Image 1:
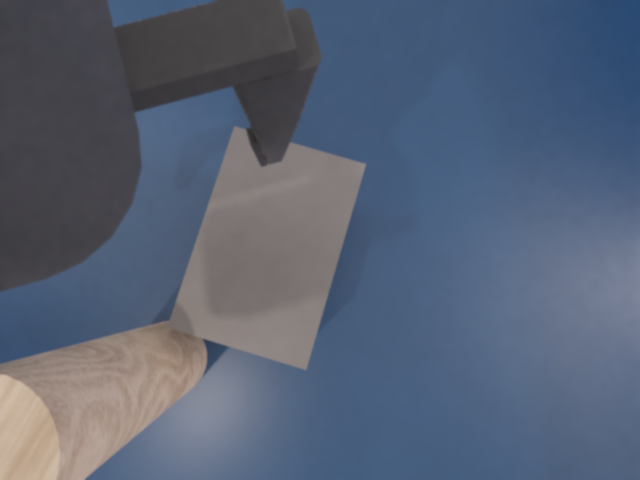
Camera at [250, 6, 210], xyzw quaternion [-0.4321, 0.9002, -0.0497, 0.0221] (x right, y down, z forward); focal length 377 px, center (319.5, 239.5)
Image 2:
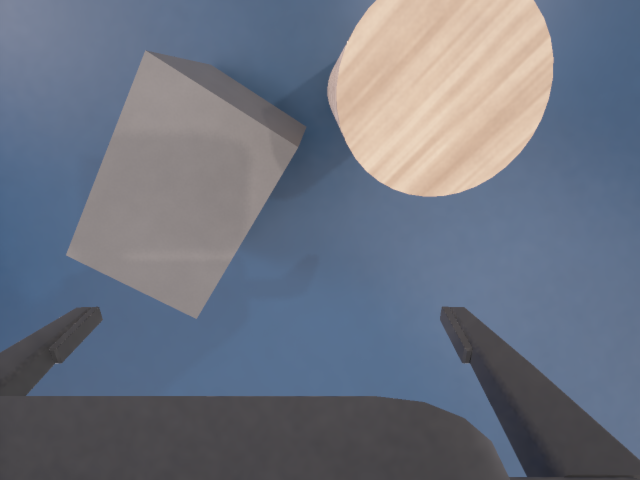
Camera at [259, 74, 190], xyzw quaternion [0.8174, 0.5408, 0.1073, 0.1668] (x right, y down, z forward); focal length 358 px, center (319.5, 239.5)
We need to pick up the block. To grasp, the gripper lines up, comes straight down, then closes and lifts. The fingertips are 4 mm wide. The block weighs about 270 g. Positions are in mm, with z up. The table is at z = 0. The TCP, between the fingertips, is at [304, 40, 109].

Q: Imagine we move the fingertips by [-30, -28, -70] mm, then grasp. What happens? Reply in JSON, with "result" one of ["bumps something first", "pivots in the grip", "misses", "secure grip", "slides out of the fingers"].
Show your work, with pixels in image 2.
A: Open fingertips: [97, 185] and [308, 185]
Their height above the table: 39 mm
Way in: clear.
The fingers overlap it by 30 mm from their tips.
Width at the pads: 65 mm
Once gripped, the pads press on it about 30° from head-on.
Weight: about 270 g
Center of mass: [204, 181], 1 mm horizontally from the middle of where it's gripped
The pads can hold that.
Answer: {"result": "secure grip"}

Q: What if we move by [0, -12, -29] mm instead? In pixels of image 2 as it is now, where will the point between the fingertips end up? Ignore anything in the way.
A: [251, 275]

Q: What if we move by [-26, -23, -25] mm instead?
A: [181, 226]

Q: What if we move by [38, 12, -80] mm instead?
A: [344, 272]

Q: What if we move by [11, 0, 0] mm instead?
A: [287, 343]

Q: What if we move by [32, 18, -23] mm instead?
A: [365, 327]

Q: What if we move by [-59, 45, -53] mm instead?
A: [337, 35]

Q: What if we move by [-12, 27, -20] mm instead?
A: [341, 211]

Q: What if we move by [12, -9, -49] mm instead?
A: [280, 274]
